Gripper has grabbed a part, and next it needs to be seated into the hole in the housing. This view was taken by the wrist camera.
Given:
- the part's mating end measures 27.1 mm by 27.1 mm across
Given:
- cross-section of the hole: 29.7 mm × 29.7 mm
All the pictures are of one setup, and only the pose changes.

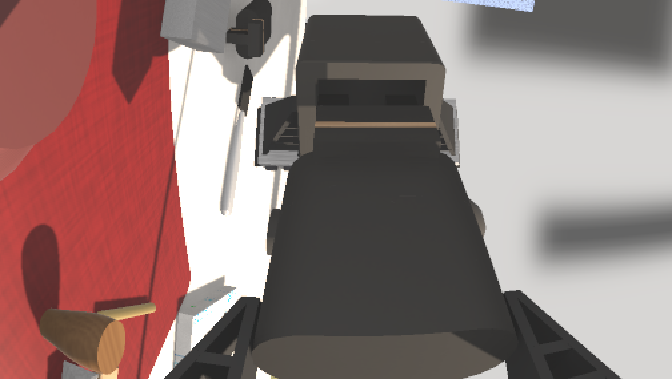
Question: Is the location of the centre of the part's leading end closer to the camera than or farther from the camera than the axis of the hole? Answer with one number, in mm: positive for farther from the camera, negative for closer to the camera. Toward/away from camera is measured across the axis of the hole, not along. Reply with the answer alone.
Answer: 0.0
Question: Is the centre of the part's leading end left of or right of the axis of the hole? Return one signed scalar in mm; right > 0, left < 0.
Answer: 0.0
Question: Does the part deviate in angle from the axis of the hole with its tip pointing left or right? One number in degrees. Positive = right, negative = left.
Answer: 0

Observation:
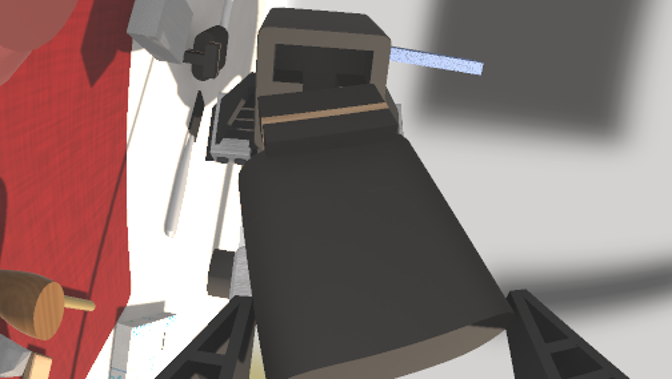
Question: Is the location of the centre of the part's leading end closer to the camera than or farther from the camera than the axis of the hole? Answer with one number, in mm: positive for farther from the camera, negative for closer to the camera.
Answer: 0.2
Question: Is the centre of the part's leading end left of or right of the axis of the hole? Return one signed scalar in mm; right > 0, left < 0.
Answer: -2.5
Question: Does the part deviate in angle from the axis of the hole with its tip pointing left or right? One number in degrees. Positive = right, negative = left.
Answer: -9

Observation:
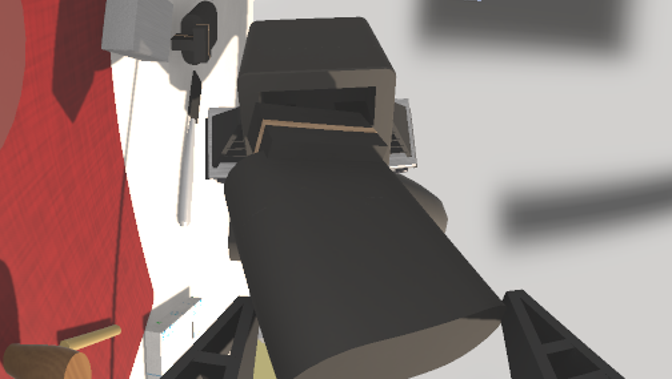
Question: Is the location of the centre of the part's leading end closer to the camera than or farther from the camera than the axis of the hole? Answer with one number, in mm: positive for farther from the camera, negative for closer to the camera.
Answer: -1.3
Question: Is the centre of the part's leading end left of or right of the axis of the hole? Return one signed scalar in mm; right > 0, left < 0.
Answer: -6.6
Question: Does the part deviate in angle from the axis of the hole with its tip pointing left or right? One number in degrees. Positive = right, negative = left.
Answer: -16

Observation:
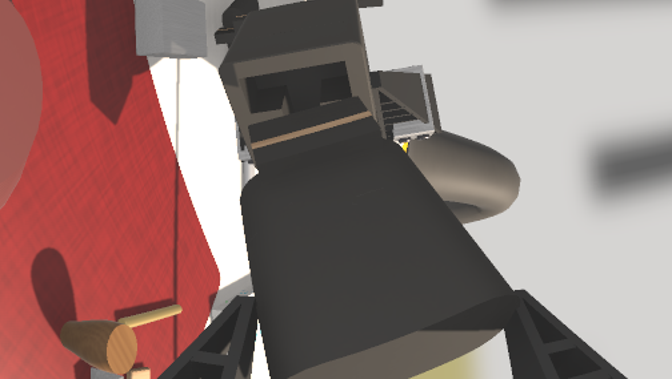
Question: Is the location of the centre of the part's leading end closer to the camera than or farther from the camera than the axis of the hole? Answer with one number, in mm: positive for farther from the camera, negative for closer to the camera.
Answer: 0.4
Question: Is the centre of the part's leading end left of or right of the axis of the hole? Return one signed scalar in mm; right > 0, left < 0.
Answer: 3.4
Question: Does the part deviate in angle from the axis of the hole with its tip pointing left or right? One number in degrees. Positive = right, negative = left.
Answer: -16

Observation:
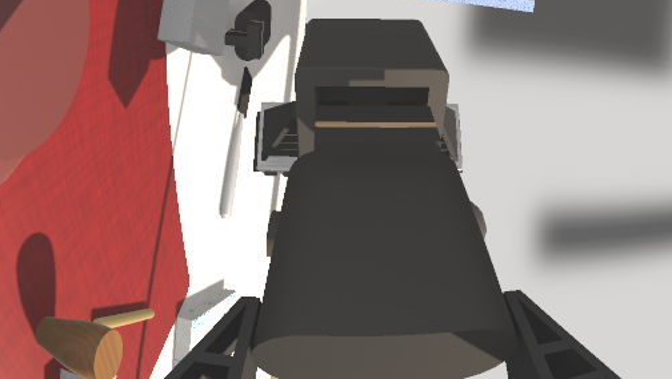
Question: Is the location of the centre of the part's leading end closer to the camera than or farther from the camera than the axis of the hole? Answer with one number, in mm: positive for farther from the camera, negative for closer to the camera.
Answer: -0.1
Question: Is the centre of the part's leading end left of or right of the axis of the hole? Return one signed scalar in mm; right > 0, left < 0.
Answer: 0.0
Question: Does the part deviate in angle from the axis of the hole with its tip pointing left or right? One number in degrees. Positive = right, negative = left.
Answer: 0

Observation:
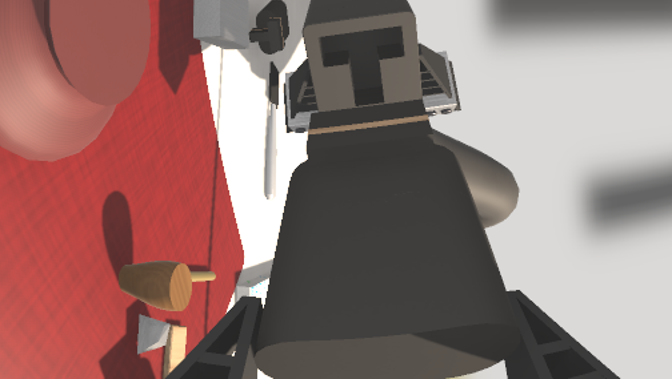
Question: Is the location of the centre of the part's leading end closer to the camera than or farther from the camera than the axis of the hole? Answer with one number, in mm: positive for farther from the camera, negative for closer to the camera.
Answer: -0.3
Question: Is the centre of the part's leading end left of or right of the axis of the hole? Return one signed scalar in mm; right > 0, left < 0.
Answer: -0.2
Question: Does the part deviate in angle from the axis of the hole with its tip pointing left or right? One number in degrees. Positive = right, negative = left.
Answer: 0

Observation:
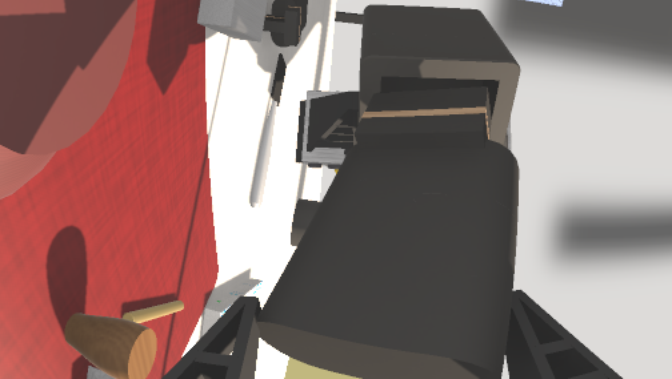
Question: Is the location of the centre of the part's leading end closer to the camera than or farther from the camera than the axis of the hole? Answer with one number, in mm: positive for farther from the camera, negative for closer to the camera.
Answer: -1.8
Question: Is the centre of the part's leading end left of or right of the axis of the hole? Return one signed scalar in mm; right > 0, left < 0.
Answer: 0.8
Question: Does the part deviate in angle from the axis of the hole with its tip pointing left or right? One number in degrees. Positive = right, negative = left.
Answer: 17

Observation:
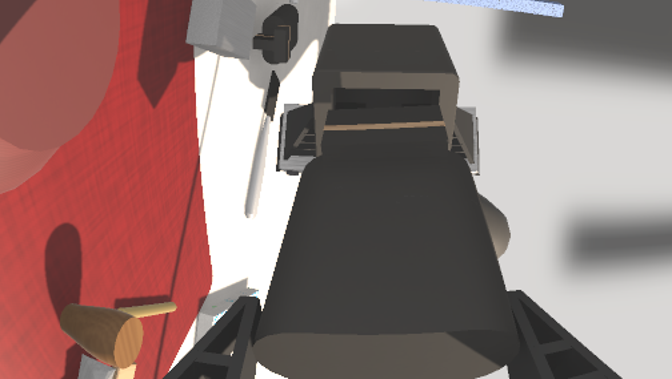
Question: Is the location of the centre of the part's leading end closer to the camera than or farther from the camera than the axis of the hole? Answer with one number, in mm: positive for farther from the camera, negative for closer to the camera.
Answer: -2.5
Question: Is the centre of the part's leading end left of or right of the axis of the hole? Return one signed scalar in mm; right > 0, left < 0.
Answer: 0.3
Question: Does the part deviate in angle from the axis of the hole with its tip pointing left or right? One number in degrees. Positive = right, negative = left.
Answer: 0
